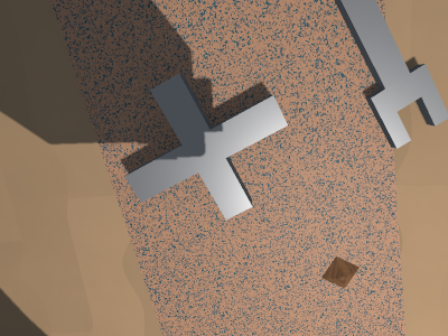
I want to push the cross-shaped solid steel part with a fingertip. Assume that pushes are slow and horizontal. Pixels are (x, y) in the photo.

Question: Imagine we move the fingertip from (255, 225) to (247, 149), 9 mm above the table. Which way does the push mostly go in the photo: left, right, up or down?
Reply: up

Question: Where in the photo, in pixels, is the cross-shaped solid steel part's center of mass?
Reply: (205, 149)

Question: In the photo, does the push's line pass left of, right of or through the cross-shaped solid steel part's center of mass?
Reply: Right of it

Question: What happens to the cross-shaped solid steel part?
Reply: It slides, and turns counterclockwise by about 25° (seen from above).
